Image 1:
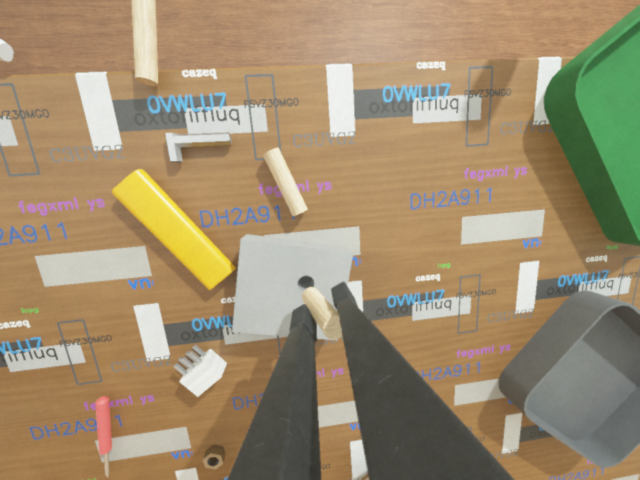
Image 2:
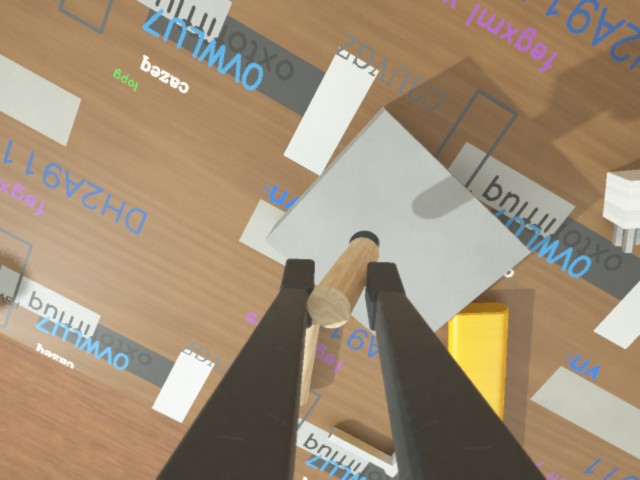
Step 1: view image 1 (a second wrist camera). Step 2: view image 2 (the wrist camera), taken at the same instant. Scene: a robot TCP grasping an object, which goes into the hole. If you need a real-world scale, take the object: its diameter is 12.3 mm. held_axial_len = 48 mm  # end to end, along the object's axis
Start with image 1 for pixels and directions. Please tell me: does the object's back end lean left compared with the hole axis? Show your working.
Tip at [310, 296]
30 mm back along its center line: [324, 313]
If it were straight, that would be at [314, 317]
The difference has a component of 10.4 px right
At about 1.82 px/mm, that's 10.4 / 1.82 = 5.7 mm
Its back end leans asin(5.7 / 30) = 11° that way, so its tip points left
Answer: No
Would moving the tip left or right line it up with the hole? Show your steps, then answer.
Tip at [310, 296], hole at [306, 283]
Gap along the axis ≈ 17.7 mm
Pushed straight in, it lands at [309, 286]
Its miss has a component of 2.6 px right
Scale that way ≈ 1.36 px/mm
Offset = 2.6 / 1.36 = 1.9 mm
Answer: Left
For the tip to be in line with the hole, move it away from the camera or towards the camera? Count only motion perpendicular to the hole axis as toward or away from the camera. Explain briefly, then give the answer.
Image 1: tip at [310, 296], hole at [306, 283]
Image 2: tip at [363, 253], hole at [364, 245]
Let g be the gap along the axis, d the offset away from image 1's camera, and s the offset to the right in image 1
s ≈ 1.9 mm
In image 1 it looks 8.7 mm out along the axis: 0.35 g + 0.94 d - 0.01 s = 8.7
In image 2 it looks 3.1 mm out along the axis: 0.35 g - 0.84 d - 0.42 s = 3.1
Solving: g = 17.6 mm, d = 2.7 mm
Answer: Towards
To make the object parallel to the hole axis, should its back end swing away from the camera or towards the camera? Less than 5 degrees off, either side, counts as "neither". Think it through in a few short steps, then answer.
Tip at [310, 296]
30 mm back along its center line: [324, 313]
If it were straight, that would be at [314, 317]
The difference has a component of 2.1 px towards the camera
At about 1.67 px/mm, that's 2.1 / 1.67 = 1.3 mm
Its back end leans asin(1.3 / 30) = 2° that way, so its tip points away from the camera
Answer: neither
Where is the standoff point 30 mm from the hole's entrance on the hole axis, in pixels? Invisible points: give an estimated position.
[308, 300]
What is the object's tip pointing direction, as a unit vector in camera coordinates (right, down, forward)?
[-0.28, -0.12, 0.95]
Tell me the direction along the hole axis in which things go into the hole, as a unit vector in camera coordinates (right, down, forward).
[-0.10, -0.20, 0.98]
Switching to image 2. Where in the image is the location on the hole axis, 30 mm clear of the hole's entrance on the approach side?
[364, 275]
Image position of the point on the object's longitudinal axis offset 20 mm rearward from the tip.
[351, 272]
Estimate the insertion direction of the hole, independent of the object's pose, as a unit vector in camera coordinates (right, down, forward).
[0.10, -0.34, 0.94]
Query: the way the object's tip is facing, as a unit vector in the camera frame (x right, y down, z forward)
[0.28, -0.28, 0.92]
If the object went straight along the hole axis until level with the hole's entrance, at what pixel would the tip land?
[363, 237]
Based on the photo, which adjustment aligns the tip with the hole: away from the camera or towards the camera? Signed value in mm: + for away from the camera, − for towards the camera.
+3.3
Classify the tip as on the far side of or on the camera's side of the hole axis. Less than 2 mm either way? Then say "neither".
Camera's side
